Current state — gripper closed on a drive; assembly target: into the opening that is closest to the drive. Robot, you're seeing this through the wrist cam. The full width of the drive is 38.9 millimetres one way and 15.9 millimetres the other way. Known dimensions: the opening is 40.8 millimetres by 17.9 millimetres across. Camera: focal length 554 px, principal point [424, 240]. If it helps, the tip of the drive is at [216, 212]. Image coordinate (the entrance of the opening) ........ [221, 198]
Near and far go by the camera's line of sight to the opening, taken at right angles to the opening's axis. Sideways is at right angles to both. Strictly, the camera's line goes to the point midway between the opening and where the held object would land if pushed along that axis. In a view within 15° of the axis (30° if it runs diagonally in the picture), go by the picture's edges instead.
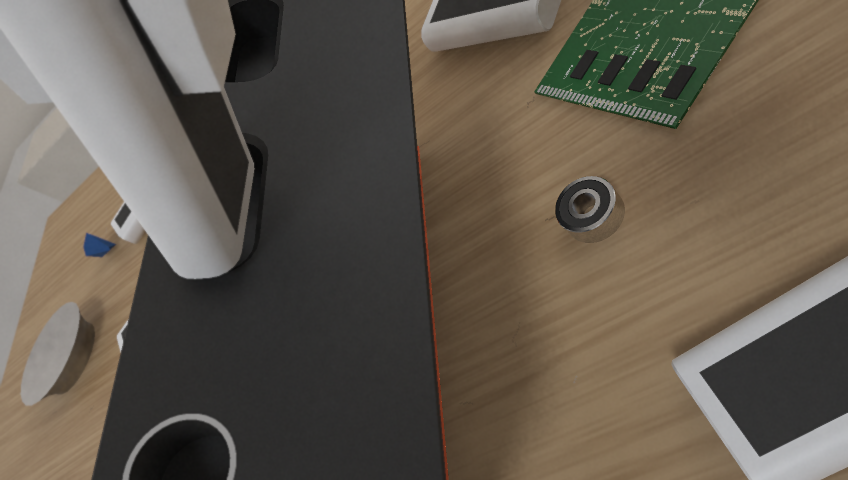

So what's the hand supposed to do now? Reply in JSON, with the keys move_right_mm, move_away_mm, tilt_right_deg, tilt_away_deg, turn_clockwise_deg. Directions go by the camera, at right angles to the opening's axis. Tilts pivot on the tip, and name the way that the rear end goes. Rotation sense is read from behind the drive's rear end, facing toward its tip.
{"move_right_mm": 2.8, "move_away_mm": 5.8, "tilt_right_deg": -2, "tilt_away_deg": -3, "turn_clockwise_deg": 0}
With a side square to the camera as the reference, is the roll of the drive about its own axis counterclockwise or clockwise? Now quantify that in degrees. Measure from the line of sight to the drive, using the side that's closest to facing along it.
Clockwise, 28.1 deg
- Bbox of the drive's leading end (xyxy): [177, 157, 251, 277]
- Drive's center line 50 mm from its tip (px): [120, 28]
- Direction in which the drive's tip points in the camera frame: [0.03, 0.59, 0.81]
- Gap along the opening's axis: 2.7 mm
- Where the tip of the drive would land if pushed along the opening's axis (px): [220, 218]
